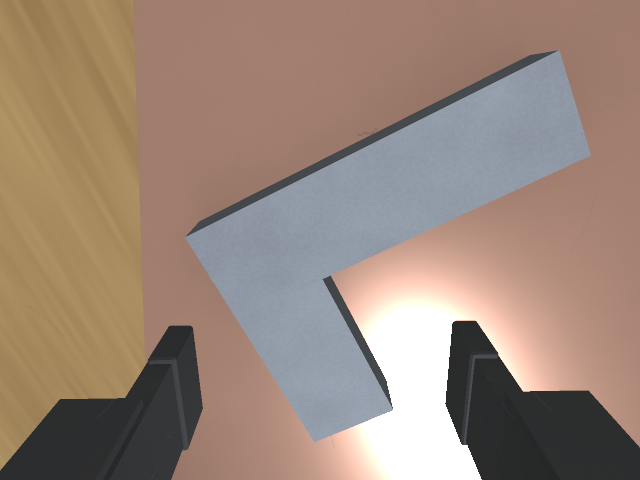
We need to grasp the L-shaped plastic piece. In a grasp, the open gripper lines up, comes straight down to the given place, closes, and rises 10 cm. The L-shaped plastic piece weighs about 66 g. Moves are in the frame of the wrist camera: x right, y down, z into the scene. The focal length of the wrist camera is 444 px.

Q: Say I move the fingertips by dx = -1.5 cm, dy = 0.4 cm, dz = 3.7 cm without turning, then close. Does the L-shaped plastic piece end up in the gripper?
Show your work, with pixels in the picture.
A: Open fingertips: (185, 349) and (373, 345)
Their height above the table: 0.1 cm
Way in: a finger hits the L-shaped plastic piece at (381, 405).
Answer: No

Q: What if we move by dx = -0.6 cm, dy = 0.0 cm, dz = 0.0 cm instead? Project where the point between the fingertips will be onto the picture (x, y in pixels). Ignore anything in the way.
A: (301, 366)

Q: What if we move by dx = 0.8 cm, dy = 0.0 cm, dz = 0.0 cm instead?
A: (355, 366)

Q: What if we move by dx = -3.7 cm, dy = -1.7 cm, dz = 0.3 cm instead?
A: (183, 298)
